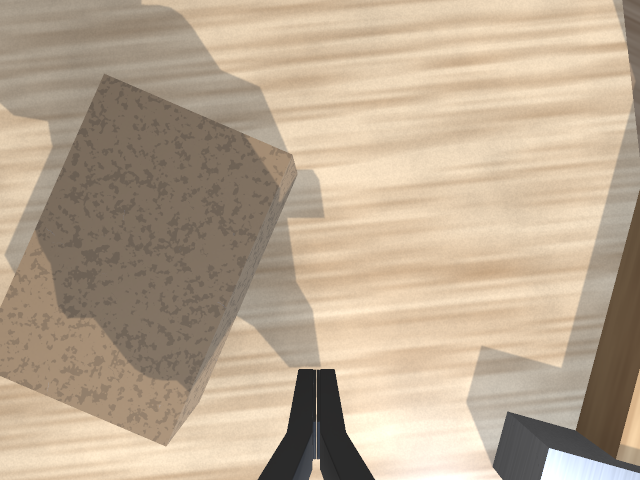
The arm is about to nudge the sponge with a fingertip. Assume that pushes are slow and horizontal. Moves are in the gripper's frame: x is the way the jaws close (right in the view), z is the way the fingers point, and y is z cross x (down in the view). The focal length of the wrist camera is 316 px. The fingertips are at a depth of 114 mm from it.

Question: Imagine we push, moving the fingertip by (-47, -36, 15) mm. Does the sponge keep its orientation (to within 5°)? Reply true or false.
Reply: true
